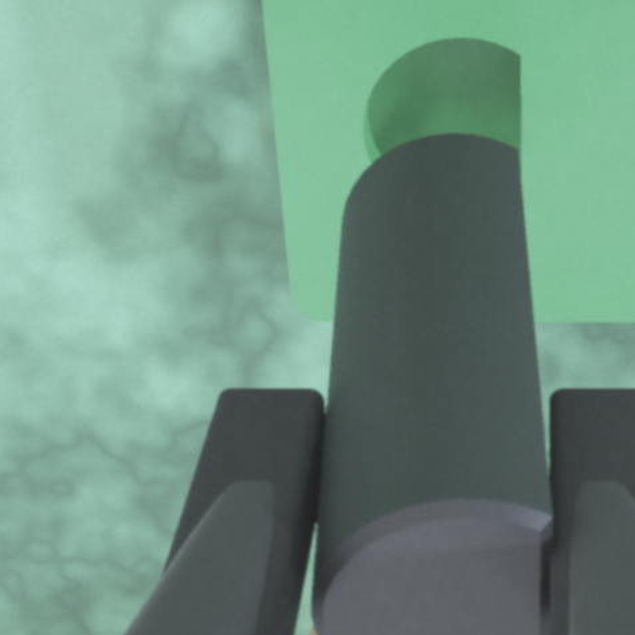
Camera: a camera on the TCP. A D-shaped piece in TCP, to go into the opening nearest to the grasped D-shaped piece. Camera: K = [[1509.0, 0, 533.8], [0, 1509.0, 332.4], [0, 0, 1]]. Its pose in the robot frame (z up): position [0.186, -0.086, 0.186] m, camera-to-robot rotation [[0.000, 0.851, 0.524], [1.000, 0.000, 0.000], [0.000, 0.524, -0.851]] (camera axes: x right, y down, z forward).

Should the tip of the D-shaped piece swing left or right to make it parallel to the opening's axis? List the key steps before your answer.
Tip at [454, 226]
50 mm back along its center line: [464, 594]
If it were straight, that would be at [424, 542]
The difference has a component of 45.5 px right
At about 13.46 px/mm, that's 45.5 / 13.46 = 3.4 mm
Its tail end leans asin(3.4 / 50) = 4° that way, so its tip points left
Answer: Right

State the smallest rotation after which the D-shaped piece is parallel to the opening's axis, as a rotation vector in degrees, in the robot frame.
[3, -6, 0]

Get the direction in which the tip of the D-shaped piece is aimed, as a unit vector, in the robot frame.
[-0.11, -0.06, -0.99]

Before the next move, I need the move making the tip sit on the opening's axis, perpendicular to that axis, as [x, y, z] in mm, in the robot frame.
[0.1, 0.0, 0.0]

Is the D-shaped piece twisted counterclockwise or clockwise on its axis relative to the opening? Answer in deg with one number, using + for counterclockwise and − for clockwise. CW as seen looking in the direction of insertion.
0

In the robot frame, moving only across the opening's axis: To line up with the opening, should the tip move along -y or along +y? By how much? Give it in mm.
0.0 mm

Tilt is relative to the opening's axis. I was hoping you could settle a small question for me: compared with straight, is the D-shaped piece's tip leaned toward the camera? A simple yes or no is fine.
Yes

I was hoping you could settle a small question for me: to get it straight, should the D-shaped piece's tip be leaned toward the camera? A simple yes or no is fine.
No

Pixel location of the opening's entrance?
[463, 133]

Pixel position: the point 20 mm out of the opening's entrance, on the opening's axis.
[456, 212]

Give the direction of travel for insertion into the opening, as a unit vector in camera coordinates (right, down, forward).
[0.00, -0.52, 0.85]

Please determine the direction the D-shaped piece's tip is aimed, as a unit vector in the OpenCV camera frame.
[-0.06, -0.61, 0.79]

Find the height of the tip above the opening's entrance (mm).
23.0 mm

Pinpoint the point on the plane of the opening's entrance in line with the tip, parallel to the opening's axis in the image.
[463, 132]

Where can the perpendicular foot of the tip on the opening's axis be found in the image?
[454, 226]
